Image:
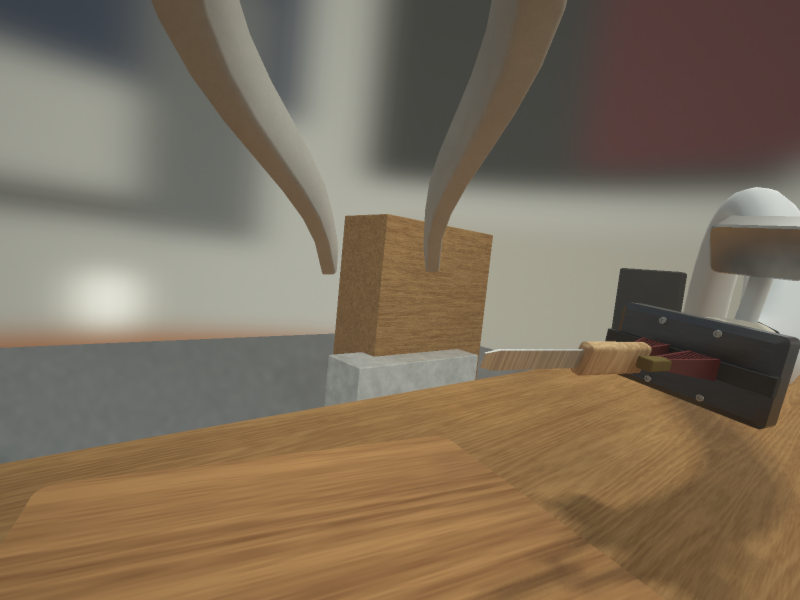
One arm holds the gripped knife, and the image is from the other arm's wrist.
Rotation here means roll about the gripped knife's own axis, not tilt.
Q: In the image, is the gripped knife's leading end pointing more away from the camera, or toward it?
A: toward

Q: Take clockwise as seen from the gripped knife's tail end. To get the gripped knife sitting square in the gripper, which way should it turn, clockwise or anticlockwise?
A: clockwise
